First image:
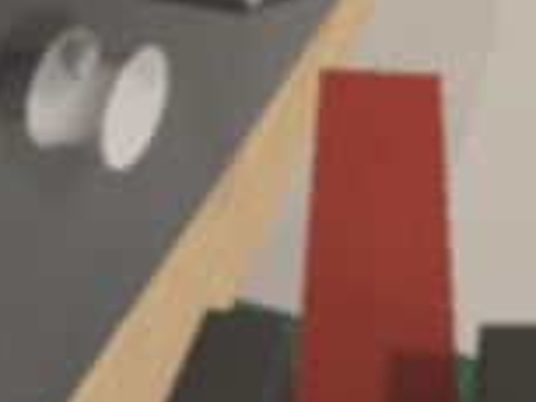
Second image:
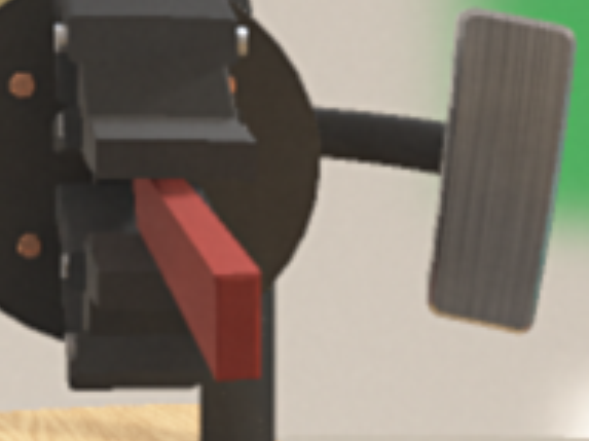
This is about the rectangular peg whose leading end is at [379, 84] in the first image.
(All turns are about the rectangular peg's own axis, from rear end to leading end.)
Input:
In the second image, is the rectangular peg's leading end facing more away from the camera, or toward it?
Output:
Toward
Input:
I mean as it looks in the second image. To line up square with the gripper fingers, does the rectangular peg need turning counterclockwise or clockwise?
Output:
Clockwise
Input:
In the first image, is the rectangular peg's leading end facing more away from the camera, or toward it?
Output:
Away
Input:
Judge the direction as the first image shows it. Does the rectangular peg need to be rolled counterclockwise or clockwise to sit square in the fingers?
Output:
Counterclockwise
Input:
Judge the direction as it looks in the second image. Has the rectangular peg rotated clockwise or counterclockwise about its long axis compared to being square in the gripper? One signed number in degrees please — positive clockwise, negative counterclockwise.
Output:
-4
